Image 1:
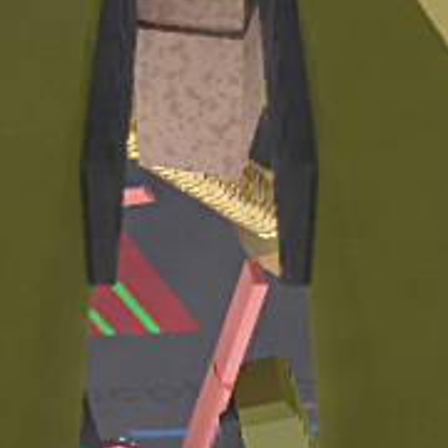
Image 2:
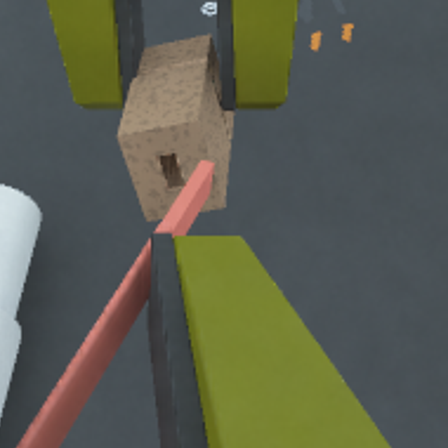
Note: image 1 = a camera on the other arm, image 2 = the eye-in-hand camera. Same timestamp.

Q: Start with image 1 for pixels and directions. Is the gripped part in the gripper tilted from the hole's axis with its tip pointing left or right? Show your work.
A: Tip at (256, 272)
20 mm back along its center line: (209, 410)
If it were straight, that would be at (252, 407)
The difference has a component of 42.7 px left
At about 9.55 px/mm, that's 42.7 / 9.55 = 4.5 mm
Its back end leans asin(4.5 / 20) = 13° that way, so its tip points right
Answer: right

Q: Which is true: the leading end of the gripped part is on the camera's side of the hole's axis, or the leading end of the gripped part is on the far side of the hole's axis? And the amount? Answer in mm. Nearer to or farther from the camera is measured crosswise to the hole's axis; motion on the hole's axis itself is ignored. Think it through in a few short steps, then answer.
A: Image 1: tip at (256, 272), hole at (203, 133)
Image 2: tip at (206, 176), hole at (171, 172)
Let g be the gap along the axis, d the offset away from image 1's camera, and s the offset to the right in image 1
s ≈ 5.2 mm
In image 1 it looks 13.3 mm out along the axis: 0.8 g - 0.6 d + 0.02 s = 13.3
In image 2 it looks -0.3 mm out along the axis: 0.53 g + 0.82 d - 0.2 s = -0.3
Solving: g = 11.6 mm, d = -6.6 mm
Answer: camera's side, 6.6 mm

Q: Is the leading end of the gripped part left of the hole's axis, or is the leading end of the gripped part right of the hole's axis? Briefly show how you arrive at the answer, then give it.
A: Tip at (256, 272), hole at (203, 133)
Gap along the axis ≈ 11.6 mm
Pushed straight in, it lands at (259, 177)
Its miss has a component of 57.4 px right
Scale that way ≈ 10.95 px/mm
Offset = 57.4 / 10.95 = 5.2 mm
Answer: right

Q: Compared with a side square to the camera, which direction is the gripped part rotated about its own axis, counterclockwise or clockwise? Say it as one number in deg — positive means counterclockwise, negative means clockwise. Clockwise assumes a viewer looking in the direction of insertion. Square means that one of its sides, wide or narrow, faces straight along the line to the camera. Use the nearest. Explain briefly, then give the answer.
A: Across its tip, its midline runs from (250, 271) to (263, 272)
Square to the camera, that would run from (250, 270) to (263, 274)
So it's rolled about 24° clockwise
Answer: -24

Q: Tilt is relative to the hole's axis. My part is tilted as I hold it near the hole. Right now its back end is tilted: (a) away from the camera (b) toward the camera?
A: b

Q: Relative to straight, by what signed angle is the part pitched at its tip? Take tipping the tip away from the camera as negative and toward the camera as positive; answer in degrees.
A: -3°

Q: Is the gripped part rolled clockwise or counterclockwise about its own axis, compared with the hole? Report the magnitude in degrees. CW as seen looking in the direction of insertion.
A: clockwise, 22 degrees

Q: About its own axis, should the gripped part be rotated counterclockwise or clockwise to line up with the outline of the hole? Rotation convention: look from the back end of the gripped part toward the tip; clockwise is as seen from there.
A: counterclockwise
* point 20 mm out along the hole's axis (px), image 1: (203, 287)
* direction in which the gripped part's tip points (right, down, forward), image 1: [0.22, -0.88, -0.43]
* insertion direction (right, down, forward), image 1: [0.00, -0.88, -0.47]
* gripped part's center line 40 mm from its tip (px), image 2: (49, 429)
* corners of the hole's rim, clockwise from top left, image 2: (158, 158), (174, 155), (184, 186), (168, 189)
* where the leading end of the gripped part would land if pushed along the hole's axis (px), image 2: (213, 121)
